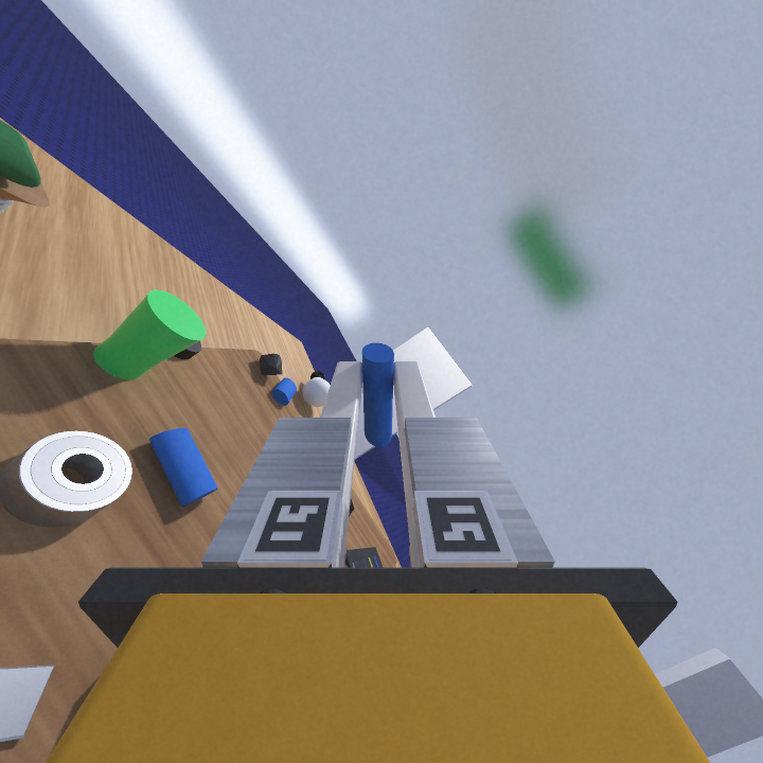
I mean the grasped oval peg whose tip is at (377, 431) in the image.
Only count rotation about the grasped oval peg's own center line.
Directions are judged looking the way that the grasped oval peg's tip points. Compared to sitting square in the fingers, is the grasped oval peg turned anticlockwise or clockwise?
Anticlockwise
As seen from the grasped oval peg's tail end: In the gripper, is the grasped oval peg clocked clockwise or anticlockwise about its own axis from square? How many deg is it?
Anticlockwise, 7°
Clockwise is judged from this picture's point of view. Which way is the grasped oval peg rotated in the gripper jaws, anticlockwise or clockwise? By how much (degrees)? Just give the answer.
Anticlockwise, 7°
